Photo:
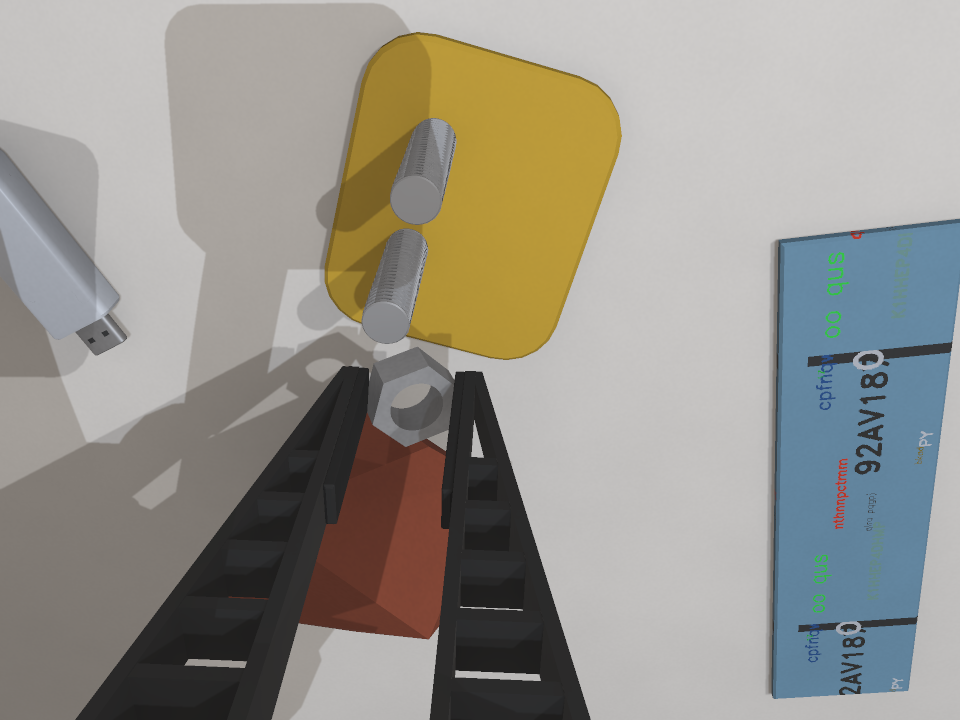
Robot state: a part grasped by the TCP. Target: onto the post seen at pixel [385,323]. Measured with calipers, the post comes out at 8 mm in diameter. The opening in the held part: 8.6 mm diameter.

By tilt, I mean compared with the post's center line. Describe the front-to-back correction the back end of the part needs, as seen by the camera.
Leaning away from the camera

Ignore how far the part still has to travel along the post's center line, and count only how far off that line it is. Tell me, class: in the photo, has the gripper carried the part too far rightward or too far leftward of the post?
It has carried it too far rightward.

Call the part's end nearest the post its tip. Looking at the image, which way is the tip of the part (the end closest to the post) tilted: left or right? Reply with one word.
left

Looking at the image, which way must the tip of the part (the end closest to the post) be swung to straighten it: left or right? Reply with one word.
right

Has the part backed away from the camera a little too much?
Yes

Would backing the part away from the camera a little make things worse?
Yes
